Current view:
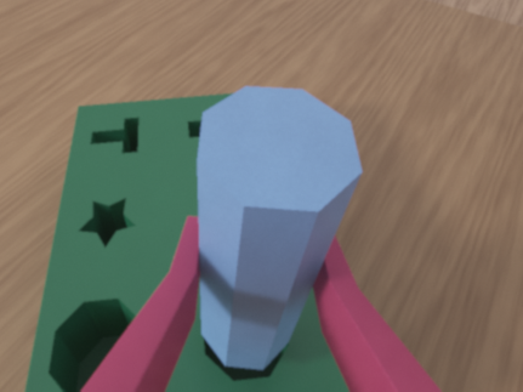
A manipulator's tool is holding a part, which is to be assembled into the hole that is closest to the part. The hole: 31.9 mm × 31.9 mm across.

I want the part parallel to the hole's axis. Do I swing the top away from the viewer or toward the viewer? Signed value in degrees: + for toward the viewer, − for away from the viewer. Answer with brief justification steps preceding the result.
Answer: If it were straight, the part would be seen about 19° from end-on
It's seen about 18° from end-on
Its top leans 19 - 18 = 1° toward the viewer, so its bottom points away from the viewer
Final answer: -1

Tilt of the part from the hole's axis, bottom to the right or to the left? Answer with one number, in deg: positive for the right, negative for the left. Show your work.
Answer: Bottom at (244, 318)
50 mm back along its center line: (255, 259)
If it were straight, that would be at (251, 255)
The difference has a component of 4.3 px to the right
At about 3.46 px/mm, that's 4.3 / 3.46 = 1.2 mm
Its top leans asin(1.2 / 50) = 1° that way, so its bottom points to the left
Final answer: -1

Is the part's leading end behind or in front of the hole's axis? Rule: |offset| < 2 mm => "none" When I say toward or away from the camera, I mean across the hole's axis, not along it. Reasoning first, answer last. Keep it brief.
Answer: Bottom at (244, 318), hole at (244, 330)
Gap along the axis ≈ 8.9 mm
Pushed straight in, it lands at (243, 327)
Its miss has a component of 2.7 px away from the viewer
Scale that way ≈ 2.79 px/mm
Offset = 2.7 / 2.79 = 1.0 mm
Final answer: none

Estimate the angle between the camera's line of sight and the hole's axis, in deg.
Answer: 18 deg
